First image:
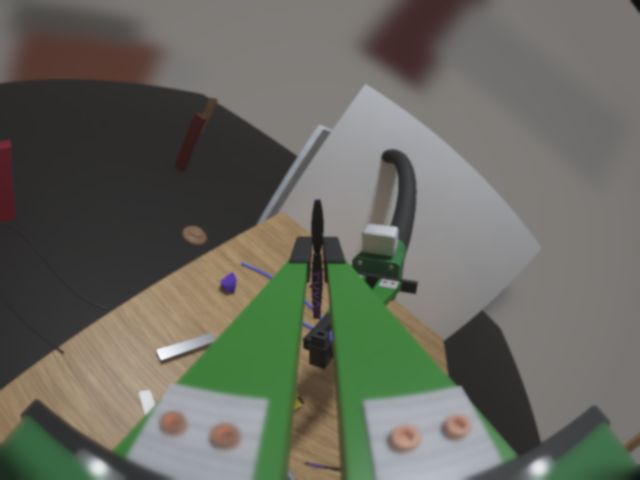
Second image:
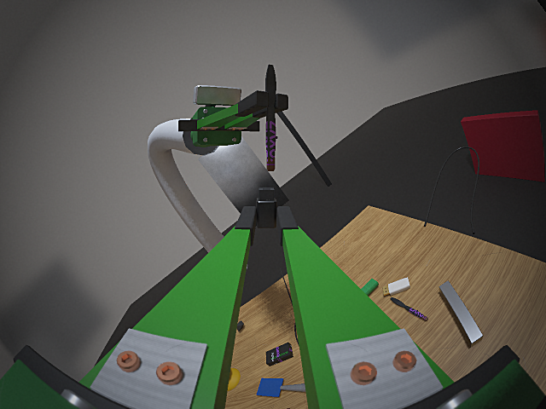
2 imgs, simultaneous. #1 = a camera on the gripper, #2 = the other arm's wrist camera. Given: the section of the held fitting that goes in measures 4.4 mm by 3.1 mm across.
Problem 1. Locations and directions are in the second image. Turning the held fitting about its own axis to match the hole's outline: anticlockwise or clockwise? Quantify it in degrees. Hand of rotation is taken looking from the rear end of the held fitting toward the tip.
Can't tell exactly from this view: somewhere between 30° clockwise and 17° anticlockwise. A closer look or another angle would help.
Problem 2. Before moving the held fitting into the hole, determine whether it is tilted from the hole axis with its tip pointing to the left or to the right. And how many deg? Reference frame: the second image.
0°
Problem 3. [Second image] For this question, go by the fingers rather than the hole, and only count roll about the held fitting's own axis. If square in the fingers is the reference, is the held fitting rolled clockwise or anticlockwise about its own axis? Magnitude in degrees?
Hard to tell from this view: somewhere between 28° clockwise and 19° anticlockwise. I'd look again from closer, or from another side.
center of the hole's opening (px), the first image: (320, 333)
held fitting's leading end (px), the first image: (316, 318)
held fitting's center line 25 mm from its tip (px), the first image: (317, 279)
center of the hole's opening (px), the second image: (266, 189)
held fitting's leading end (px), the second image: (270, 171)
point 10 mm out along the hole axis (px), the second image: (266, 172)
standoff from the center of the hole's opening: 11 mm
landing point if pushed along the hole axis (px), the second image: (270, 188)
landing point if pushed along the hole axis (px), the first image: (316, 333)
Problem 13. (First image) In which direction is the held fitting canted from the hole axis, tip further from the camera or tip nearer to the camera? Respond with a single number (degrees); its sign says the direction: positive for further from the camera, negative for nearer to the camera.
0
